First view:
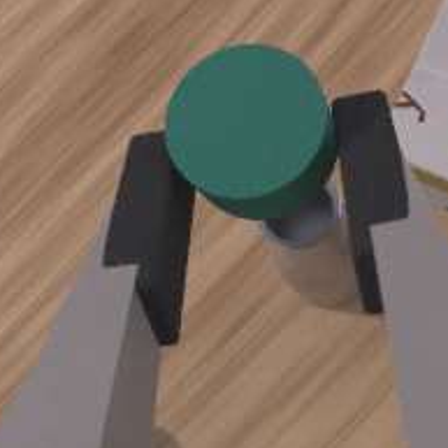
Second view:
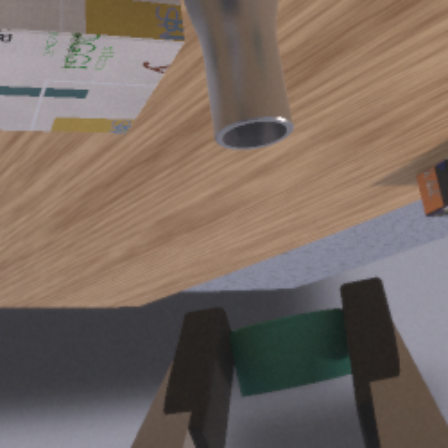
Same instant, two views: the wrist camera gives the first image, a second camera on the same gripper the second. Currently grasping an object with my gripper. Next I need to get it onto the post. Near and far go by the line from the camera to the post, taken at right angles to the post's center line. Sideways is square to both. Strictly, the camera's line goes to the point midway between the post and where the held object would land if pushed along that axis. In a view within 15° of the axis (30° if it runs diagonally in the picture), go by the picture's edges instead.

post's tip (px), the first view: [297, 207]
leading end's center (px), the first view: [263, 147]
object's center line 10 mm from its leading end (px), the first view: [247, 124]
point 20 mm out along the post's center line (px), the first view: [281, 178]
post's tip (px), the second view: [254, 135]
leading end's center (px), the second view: [285, 321]
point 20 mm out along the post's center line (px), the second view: [270, 230]
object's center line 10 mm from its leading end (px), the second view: [297, 373]
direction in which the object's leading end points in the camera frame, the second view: [-0.21, -0.93, 0.31]
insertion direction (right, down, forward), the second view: [-0.17, -0.93, 0.32]
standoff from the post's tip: 37.7 mm
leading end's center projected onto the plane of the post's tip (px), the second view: [254, 134]
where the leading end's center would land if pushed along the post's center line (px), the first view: [297, 209]

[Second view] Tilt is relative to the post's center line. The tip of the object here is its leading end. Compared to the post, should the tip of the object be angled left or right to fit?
Right.

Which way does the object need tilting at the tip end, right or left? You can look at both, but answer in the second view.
Right

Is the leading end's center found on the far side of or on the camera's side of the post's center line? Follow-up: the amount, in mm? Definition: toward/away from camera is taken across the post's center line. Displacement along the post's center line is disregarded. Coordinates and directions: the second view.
camera's side, 0.4 mm
